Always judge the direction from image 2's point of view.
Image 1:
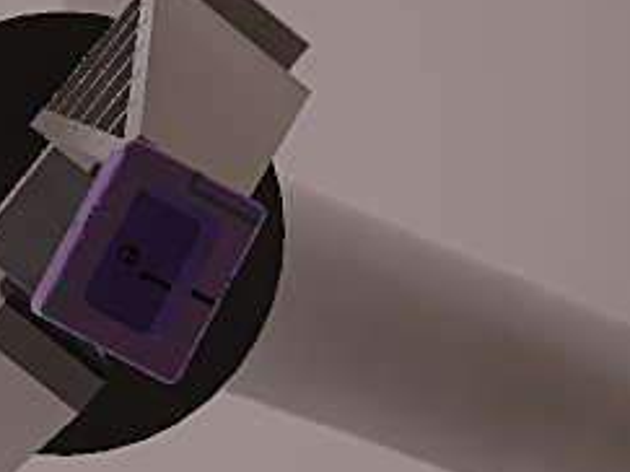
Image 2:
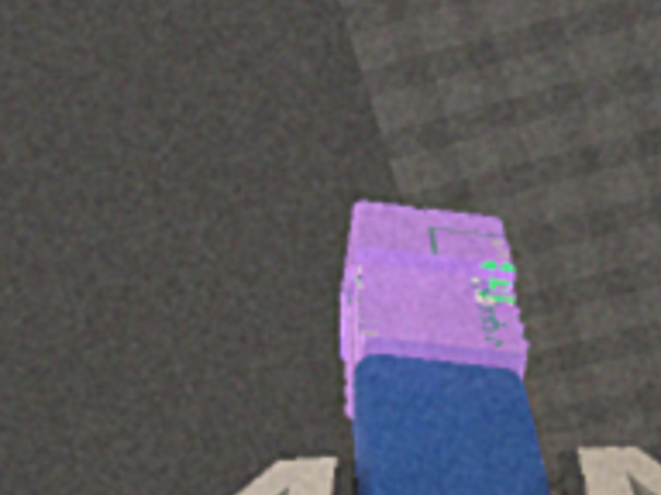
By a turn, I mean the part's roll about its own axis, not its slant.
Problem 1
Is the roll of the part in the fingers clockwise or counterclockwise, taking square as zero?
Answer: clockwise

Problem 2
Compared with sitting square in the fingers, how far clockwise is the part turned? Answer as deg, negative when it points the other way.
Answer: 11
